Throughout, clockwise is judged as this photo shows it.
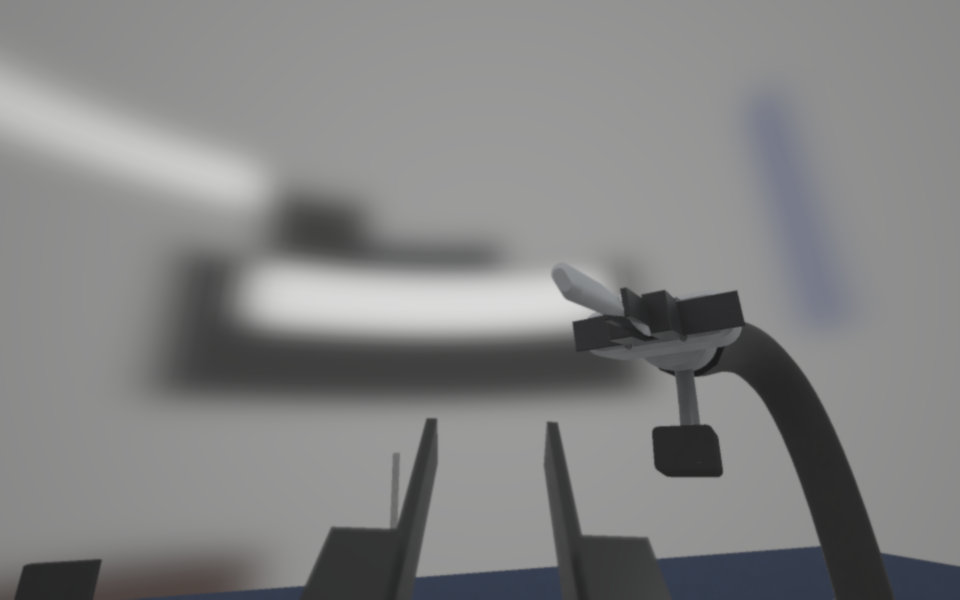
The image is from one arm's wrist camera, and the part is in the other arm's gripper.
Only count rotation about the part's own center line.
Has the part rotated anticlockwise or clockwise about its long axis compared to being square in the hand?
anticlockwise
